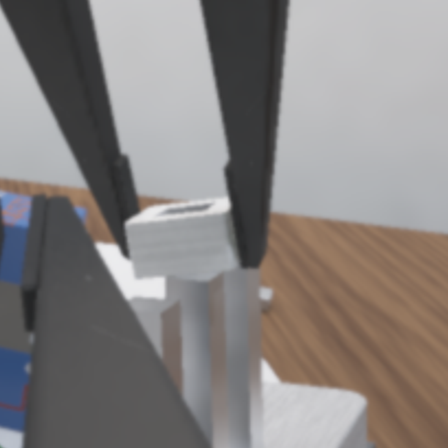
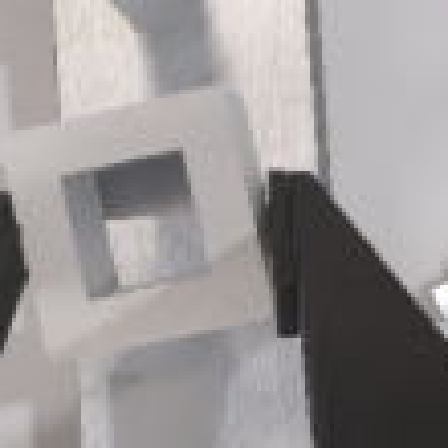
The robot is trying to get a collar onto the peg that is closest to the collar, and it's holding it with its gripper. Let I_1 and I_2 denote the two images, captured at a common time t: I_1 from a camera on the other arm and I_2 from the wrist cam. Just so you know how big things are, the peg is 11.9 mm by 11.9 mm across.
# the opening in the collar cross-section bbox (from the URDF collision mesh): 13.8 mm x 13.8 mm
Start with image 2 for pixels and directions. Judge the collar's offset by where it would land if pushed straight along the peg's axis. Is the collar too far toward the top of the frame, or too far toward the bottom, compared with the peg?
Too far toward the bottom

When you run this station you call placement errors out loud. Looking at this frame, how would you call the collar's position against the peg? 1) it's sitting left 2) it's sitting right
2

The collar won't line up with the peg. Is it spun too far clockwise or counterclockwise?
It's spun 8.7° too far counterclockwise.

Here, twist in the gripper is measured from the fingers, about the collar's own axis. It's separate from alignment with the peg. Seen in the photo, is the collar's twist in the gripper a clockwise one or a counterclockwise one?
It's a counterclockwise twist.

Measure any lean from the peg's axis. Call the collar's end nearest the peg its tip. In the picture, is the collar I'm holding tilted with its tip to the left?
No
